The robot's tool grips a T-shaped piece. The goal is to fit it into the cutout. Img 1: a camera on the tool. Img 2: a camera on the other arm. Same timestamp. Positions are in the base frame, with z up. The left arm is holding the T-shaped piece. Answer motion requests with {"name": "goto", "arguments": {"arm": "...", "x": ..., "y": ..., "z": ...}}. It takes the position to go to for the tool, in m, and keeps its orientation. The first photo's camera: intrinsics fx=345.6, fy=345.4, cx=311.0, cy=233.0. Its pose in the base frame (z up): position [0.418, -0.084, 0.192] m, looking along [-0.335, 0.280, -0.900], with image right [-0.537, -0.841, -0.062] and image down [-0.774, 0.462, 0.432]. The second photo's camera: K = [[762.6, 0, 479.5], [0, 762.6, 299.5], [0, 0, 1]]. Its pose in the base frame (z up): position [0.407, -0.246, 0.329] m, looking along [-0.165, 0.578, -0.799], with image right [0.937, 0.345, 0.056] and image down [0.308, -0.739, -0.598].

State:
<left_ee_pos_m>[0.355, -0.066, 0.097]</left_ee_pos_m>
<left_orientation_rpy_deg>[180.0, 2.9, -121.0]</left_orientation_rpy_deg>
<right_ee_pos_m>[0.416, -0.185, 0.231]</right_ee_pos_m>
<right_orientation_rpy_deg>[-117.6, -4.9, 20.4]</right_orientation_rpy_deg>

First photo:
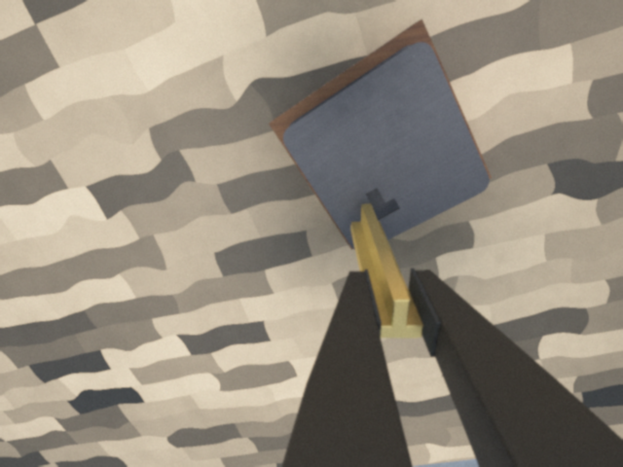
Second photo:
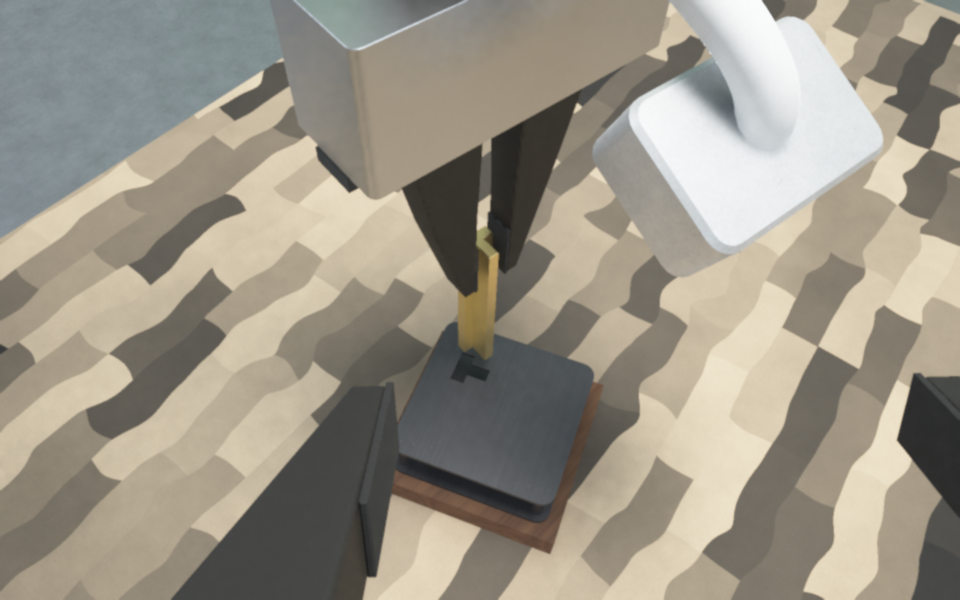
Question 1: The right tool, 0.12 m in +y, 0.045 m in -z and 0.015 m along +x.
{"name": "goto", "arguments": {"arm": "right", "x": 0.431, "y": -0.065, "z": 0.186}}
